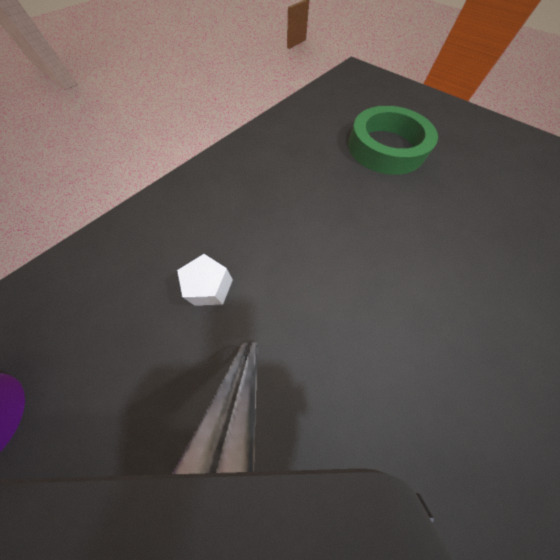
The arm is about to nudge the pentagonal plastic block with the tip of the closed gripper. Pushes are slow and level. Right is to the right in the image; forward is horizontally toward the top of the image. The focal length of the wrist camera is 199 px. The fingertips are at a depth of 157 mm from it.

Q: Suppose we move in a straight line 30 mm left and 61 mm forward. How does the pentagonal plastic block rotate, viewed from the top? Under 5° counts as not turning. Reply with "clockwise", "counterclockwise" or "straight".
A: counterclockwise

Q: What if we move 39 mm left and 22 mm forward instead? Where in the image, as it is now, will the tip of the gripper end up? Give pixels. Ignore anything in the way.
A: (204, 317)

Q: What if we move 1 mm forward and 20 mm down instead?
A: (253, 345)
